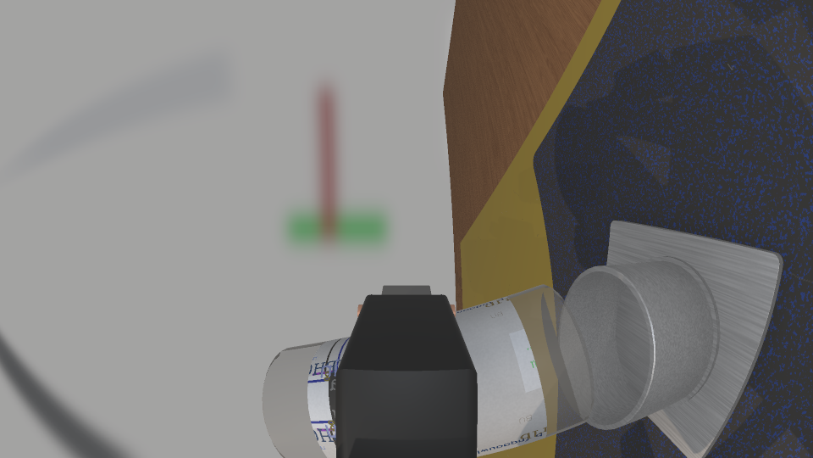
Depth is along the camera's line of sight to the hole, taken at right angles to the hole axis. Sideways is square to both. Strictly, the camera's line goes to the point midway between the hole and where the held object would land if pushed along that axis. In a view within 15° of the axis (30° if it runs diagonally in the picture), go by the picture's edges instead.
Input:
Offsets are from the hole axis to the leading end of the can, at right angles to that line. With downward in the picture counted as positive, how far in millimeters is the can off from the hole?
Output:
-1.0 mm
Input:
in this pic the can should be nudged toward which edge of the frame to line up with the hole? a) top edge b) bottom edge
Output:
b
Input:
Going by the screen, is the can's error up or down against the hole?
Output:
The error is up on the screen.
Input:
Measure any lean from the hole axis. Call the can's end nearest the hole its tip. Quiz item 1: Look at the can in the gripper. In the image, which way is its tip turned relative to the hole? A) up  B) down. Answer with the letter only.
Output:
A
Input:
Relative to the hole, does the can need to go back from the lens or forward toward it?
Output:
Forward toward the lens, 7.9 mm.
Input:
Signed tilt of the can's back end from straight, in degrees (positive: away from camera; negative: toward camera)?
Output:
+14°
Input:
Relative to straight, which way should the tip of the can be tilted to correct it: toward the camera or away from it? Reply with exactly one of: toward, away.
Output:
away
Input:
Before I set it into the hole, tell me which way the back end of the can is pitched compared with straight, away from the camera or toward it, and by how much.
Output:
Away from the camera by 14°
